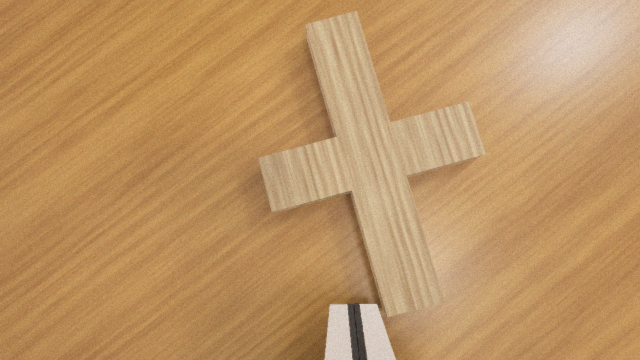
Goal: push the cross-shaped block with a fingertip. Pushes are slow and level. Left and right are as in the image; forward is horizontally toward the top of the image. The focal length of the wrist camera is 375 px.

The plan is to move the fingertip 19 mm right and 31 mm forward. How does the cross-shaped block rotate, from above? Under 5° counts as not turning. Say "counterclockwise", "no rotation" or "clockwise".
counterclockwise

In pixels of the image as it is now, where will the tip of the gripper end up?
(401, 232)
